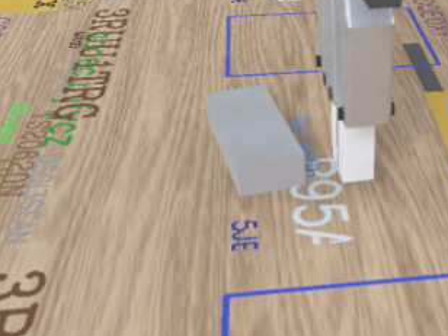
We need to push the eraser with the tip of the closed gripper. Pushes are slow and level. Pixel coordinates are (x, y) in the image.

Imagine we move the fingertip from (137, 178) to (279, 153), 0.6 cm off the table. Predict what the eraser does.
It slides, and turns counterclockwise by about 35° (seen from above).

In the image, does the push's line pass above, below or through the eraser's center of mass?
Below it

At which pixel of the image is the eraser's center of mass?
(252, 136)

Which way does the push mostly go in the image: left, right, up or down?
right
